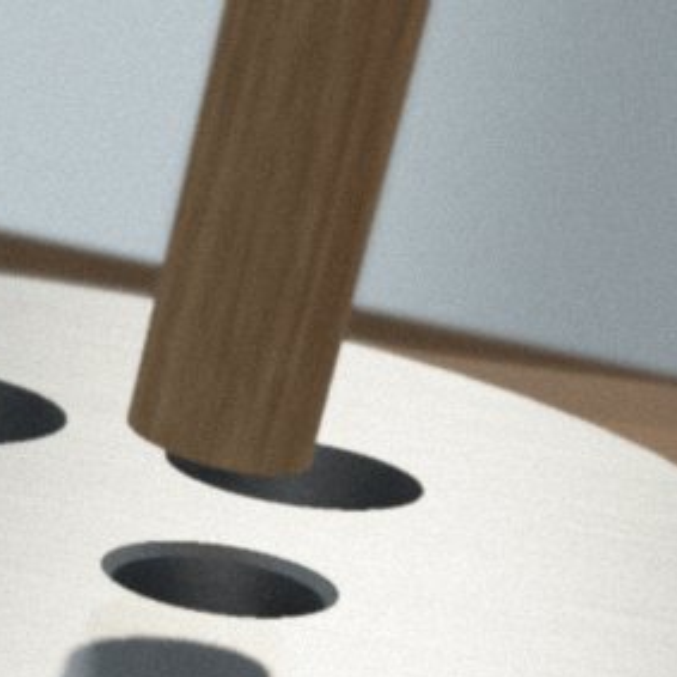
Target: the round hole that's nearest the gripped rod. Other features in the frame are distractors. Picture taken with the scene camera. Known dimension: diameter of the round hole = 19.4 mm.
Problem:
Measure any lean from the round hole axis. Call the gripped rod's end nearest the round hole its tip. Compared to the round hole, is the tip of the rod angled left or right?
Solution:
Left.

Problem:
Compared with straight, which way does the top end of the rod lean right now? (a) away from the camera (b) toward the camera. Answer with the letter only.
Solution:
b

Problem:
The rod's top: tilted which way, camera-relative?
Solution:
Toward the camera.

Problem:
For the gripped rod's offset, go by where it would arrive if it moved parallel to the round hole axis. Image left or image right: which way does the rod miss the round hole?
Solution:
Image left

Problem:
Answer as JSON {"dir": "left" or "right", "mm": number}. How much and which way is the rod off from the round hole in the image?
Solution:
{"dir": "left", "mm": 1.8}

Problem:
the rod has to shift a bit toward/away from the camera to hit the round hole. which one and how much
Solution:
away, 4.4 mm

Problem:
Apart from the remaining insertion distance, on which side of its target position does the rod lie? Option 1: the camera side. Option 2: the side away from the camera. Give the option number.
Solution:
1

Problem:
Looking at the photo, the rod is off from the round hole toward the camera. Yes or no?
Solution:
Yes
